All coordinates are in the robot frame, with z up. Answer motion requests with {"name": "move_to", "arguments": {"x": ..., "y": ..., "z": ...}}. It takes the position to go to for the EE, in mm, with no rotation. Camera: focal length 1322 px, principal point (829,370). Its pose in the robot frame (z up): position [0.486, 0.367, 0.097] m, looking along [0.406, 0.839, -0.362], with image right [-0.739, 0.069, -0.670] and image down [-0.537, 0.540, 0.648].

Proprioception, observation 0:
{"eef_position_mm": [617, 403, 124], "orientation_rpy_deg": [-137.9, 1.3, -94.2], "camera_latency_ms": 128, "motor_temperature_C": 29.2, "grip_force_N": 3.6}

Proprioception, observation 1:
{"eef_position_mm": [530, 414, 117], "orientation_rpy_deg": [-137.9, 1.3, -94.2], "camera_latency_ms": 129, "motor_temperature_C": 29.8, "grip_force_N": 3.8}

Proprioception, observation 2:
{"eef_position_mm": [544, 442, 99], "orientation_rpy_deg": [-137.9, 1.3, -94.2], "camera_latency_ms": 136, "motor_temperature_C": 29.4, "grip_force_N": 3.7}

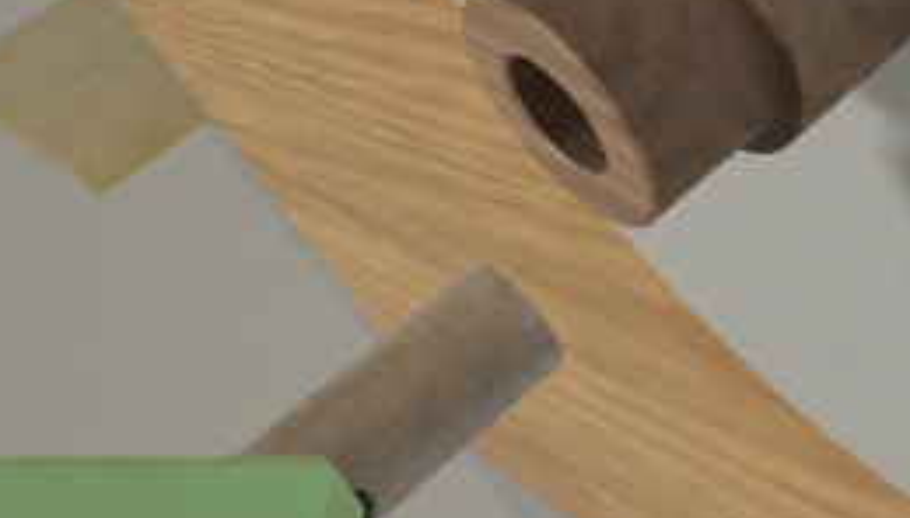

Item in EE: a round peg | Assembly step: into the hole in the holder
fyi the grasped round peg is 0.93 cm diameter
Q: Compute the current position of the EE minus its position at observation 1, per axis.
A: [14, 28, -18]
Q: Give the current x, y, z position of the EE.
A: [544, 442, 99]
